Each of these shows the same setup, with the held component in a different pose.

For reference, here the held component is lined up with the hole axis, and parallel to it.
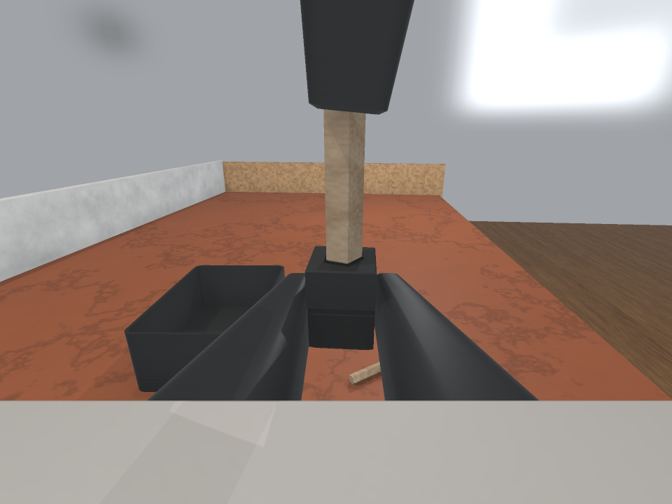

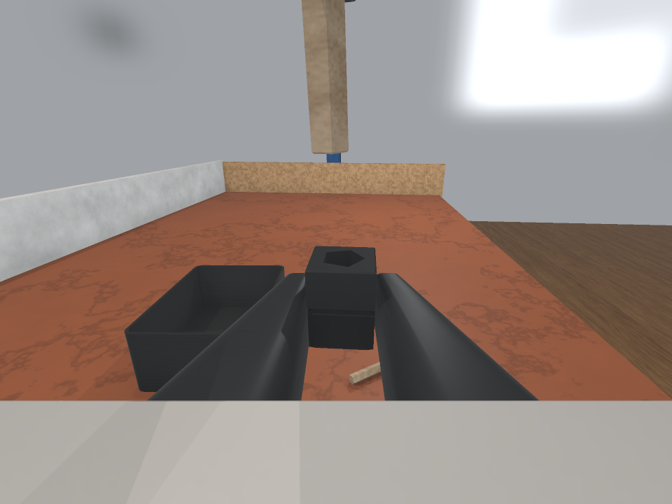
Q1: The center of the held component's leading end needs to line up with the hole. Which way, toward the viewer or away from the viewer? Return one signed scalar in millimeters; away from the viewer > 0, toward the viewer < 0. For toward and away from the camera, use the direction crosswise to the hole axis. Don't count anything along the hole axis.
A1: -9.3
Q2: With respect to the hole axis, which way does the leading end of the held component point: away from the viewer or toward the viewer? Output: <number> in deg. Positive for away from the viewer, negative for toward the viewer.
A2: 0
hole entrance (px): (342,257)
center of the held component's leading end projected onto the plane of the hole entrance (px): (330,244)
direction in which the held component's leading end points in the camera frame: [0.03, 0.92, 0.38]

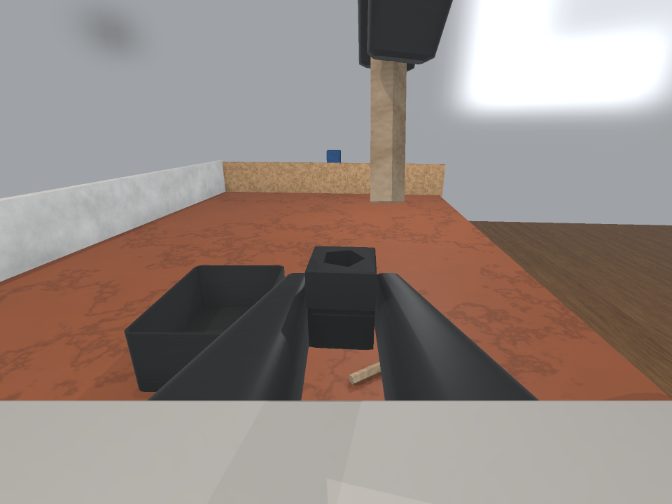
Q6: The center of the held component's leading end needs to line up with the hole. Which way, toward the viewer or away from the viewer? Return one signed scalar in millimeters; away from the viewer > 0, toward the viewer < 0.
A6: -9.1
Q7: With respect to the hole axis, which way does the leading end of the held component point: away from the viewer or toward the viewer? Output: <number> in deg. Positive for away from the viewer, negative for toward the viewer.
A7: -15
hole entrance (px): (342,257)
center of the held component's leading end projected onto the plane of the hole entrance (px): (383,246)
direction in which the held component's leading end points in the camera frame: [0.01, 0.99, 0.14]

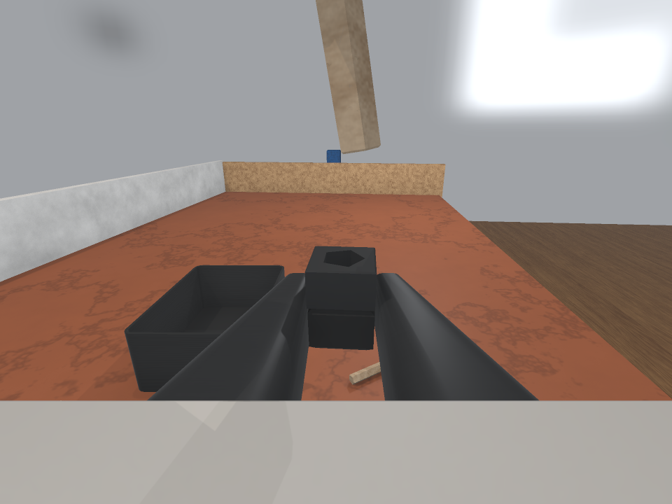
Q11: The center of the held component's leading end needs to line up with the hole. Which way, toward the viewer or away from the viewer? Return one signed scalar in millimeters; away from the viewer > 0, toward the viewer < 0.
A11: -0.2
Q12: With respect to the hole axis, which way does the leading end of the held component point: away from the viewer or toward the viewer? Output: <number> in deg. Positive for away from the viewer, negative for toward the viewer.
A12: -3
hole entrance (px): (342,257)
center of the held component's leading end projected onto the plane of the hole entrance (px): (357,257)
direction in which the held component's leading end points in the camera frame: [0.17, 0.93, 0.34]

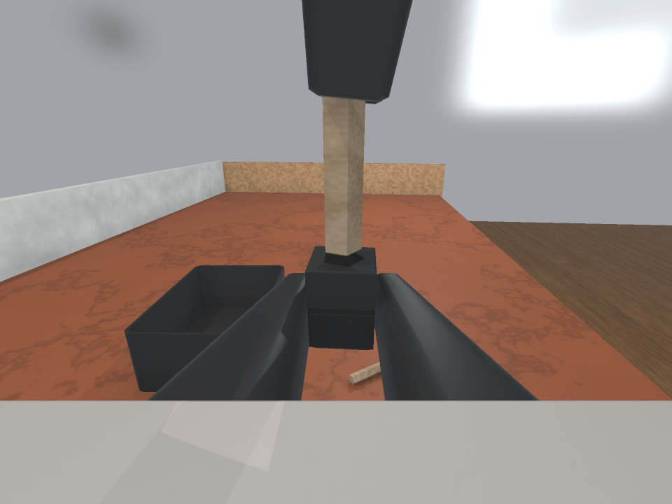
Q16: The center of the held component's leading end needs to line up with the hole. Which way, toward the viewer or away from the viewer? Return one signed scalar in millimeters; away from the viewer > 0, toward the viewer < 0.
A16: 0.5
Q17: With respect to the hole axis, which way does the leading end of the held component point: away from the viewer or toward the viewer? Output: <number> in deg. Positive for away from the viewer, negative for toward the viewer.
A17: 0
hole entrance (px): (342,257)
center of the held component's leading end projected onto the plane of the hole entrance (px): (342,258)
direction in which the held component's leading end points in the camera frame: [0.00, 0.92, 0.38]
